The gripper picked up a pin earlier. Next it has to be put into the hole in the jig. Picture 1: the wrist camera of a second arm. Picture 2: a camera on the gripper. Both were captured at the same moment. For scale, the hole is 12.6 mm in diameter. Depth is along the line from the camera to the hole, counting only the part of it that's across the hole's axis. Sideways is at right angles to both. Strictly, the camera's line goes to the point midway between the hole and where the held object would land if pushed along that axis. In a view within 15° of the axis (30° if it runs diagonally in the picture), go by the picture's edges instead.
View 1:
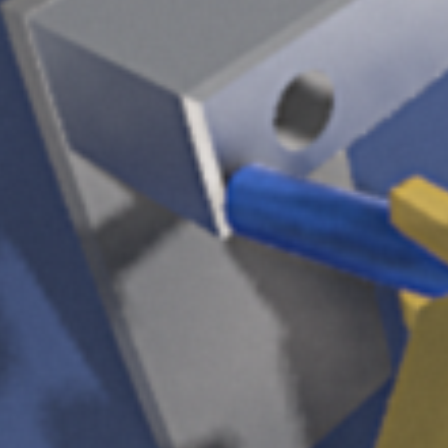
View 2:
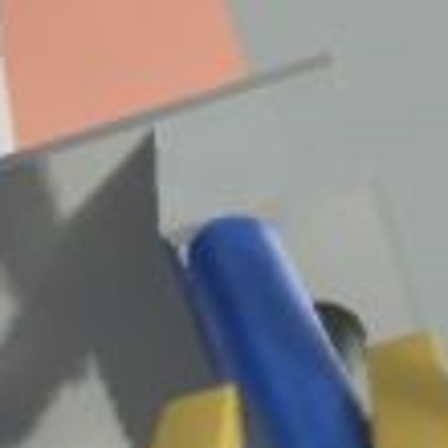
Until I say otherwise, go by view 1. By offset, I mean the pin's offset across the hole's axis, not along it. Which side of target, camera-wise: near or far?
Near.
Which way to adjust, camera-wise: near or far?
Far.
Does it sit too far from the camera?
No.
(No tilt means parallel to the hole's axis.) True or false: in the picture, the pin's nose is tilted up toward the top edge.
False
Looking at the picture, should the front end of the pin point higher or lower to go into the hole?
higher
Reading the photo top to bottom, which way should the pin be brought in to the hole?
Toward the top
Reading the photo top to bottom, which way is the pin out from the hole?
Toward the bottom
